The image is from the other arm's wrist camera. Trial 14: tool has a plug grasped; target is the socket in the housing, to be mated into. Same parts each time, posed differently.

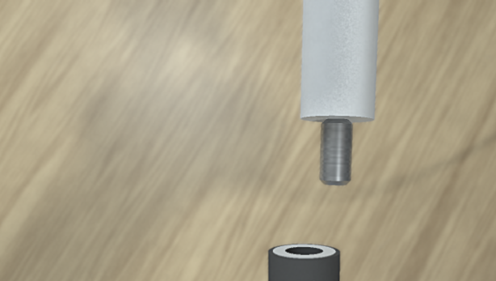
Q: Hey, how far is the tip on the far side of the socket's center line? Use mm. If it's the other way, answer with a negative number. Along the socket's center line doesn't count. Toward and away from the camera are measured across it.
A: 6

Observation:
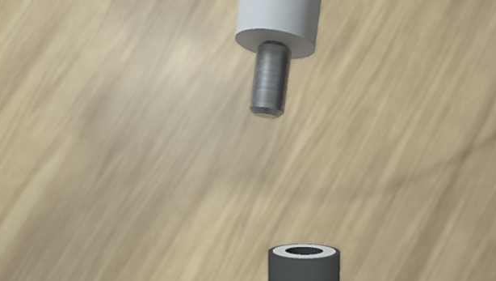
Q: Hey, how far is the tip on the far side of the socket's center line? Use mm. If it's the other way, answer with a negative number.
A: 1

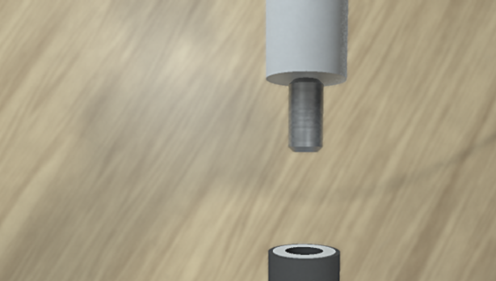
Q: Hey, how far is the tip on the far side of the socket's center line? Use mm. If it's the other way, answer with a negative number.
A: 0

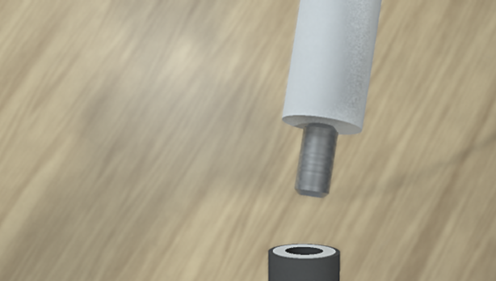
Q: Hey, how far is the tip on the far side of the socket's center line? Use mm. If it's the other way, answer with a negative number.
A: -1

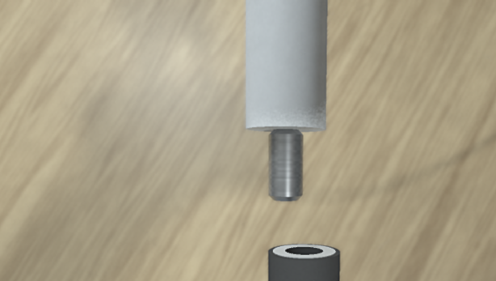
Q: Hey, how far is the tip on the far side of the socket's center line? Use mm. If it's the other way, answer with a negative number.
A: 0

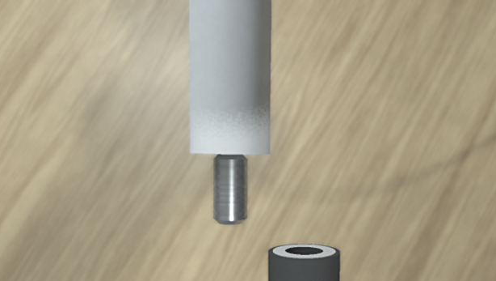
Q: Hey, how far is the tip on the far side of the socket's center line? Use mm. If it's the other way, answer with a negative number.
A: 2

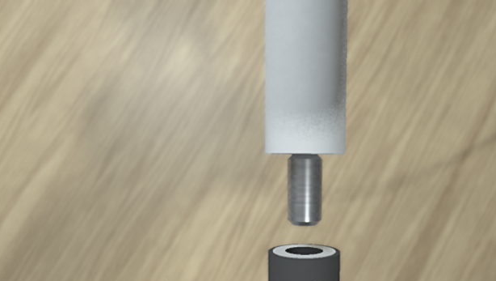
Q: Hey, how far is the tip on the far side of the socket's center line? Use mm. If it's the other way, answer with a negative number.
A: 0

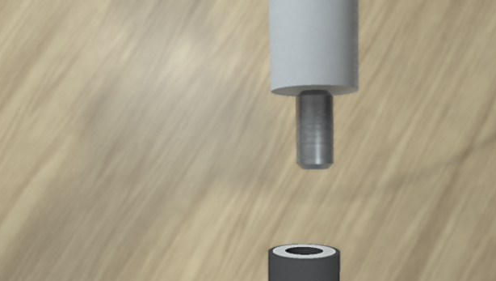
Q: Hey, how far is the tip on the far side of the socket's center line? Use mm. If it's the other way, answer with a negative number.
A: -4
